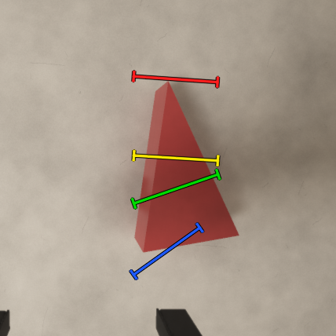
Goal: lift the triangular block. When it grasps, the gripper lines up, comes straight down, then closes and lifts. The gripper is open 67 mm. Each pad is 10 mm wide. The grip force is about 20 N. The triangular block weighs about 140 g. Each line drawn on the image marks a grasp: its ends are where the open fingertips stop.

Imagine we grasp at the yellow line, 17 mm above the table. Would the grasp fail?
No
